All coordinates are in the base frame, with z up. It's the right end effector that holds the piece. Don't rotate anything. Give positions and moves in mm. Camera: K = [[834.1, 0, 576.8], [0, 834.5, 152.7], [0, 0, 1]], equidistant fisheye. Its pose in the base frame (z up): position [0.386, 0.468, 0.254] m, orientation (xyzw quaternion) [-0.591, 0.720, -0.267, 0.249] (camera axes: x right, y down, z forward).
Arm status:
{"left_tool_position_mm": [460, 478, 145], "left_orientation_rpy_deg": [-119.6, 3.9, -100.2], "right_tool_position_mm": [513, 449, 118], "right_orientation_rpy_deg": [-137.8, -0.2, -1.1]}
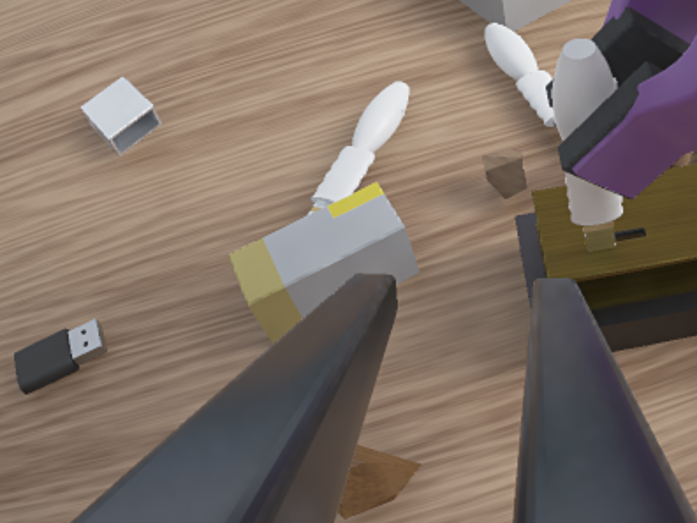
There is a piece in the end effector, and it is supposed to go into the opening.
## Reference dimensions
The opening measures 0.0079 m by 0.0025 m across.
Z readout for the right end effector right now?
118
